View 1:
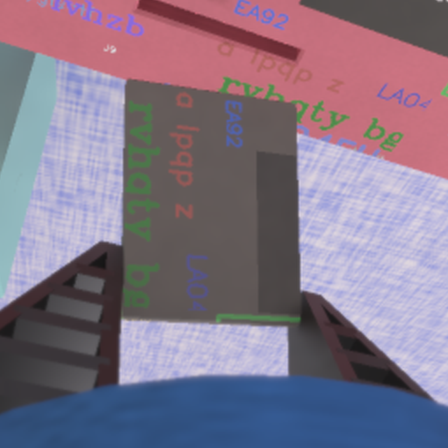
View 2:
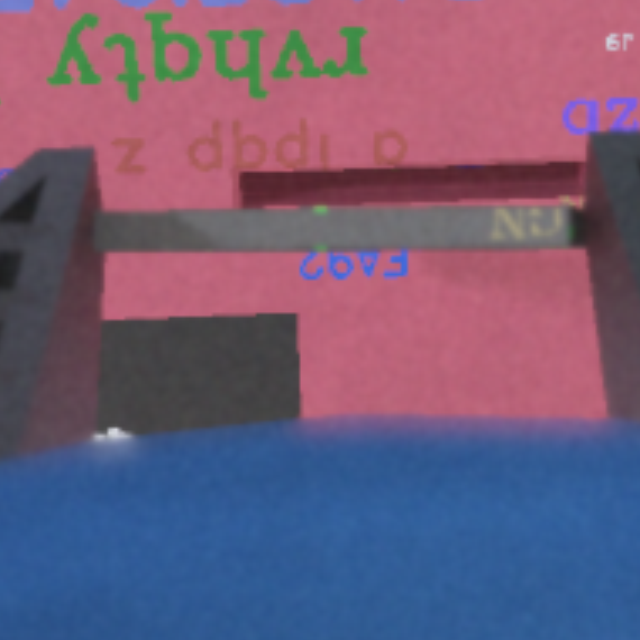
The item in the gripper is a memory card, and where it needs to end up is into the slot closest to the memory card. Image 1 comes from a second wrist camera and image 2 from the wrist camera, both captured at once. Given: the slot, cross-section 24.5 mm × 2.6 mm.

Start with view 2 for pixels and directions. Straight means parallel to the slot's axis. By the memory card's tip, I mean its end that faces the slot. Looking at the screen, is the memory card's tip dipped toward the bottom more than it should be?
Yes
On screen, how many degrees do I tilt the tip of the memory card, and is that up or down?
16.0°, up
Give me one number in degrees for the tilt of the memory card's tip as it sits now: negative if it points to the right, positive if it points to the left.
-10.8°
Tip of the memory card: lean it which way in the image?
Left
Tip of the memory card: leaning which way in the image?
Right
